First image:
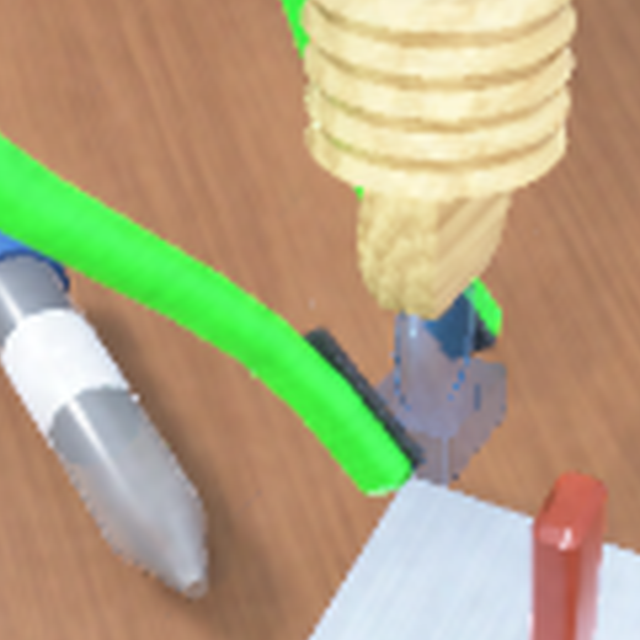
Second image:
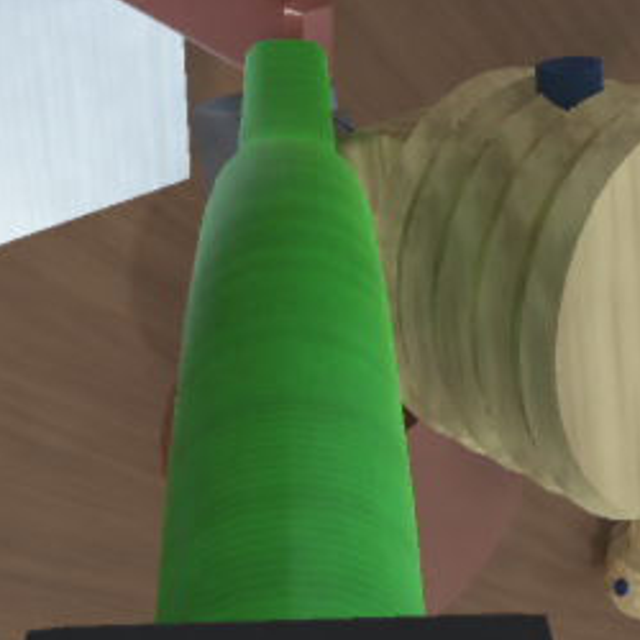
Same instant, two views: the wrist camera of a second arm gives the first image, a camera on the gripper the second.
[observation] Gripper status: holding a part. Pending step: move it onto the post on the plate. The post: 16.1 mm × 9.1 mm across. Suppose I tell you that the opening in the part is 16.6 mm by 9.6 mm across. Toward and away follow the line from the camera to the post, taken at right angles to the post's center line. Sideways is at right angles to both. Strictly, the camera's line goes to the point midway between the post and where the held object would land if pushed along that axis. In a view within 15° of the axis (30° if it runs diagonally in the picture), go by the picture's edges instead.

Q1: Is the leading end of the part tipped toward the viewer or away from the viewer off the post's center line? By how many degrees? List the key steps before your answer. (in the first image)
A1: Leading end at [432, 437]
50 mm back along its center line: [438, 114]
If it were straight, that would be at [414, 165]
The difference has a component of 61.4 px away from the viewer
At about 5.1 px/mm, that's 61.4 / 5.1 = 12.0 mm
Its rear end leans asin(12.0 / 50) = 14° that way, so its leading end points toward the viewer
Answer: 14 degrees toward

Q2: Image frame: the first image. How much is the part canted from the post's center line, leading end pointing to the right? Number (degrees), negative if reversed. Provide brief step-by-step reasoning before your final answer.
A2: Leading end at [432, 437]
50 mm back along its center line: [438, 114]
If it were straight, that would be at [414, 165]
The difference has a component of 22.0 px to the right
At about 7.51 px/mm, that's 22.0 / 7.51 = 2.9 mm
Its rear end leans asin(2.9 / 50) = 3° that way, so its leading end points to the left
Answer: -3

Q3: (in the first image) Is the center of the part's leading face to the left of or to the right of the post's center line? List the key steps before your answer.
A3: Leading end at [432, 437], post at [569, 501]
Gap along the axis ≈ 14.0 mm
Pushed straight on, it lands at [436, 497]
Its miss has a component of 132.9 px to the left
Scale that way ≈ 5.95 px/mm
Offset = 132.9 / 5.95 = 22.3 mm
Answer: left

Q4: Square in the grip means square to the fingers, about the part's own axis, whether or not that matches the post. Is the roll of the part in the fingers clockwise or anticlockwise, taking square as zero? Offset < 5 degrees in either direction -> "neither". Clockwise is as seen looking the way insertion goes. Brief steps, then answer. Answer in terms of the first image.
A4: Across its leading end, its midline runs from [387, 424] to [478, 451]
Square in the fingers, that would run from [387, 424] to [478, 451]
So it's rolled about 0°
Answer: neither

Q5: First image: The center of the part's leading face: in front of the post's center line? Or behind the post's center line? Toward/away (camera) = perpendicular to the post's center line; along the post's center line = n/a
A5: behind

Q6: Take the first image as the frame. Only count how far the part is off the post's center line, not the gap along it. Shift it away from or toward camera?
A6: Toward
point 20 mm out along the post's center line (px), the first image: [573, 414]
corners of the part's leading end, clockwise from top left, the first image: [418, 389], [507, 415], [448, 489], [354, 461]
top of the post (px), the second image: [317, 47]
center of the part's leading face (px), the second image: [257, 175]
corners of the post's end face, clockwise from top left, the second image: [303, 12], [331, 5], [330, 81], [303, 90]
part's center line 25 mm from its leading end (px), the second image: [372, 213]
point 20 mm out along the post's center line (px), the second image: [409, 94]
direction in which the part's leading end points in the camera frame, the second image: [-0.59, -0.15, 0.79]
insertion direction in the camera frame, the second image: [-0.64, -0.36, 0.68]
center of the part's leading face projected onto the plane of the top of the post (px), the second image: [198, 137]
